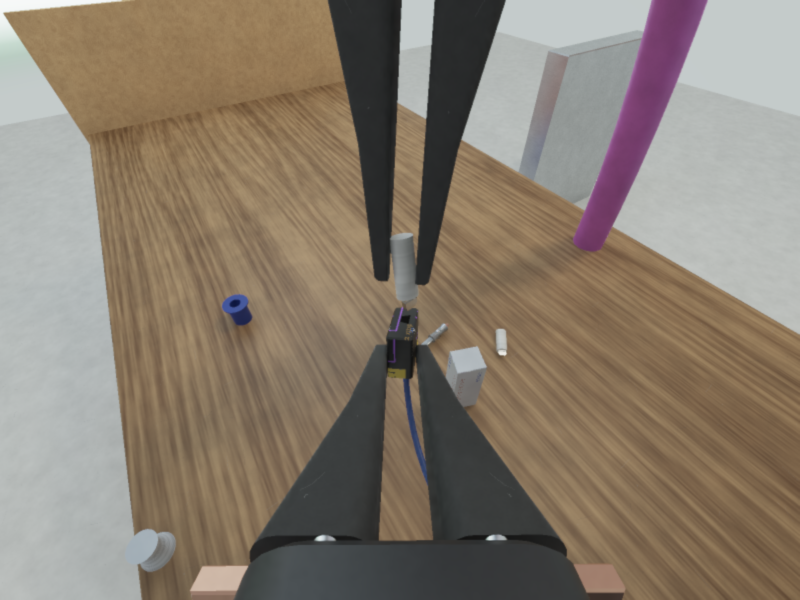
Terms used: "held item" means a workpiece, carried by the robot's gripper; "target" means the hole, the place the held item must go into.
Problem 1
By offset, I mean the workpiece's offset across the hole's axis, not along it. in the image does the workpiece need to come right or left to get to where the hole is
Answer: left
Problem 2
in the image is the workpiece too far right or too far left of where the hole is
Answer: too far right
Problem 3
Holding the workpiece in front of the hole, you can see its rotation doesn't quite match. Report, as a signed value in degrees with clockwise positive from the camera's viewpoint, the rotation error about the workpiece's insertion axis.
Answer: +32 degrees
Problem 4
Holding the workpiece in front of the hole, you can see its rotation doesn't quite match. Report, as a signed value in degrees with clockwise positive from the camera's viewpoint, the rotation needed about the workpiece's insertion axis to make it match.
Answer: -32 degrees
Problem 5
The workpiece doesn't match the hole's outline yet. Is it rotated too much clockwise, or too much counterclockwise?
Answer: It's rotated too much clockwise.
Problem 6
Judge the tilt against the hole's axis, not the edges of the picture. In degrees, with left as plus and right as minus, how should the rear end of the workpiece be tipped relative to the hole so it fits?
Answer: -6°
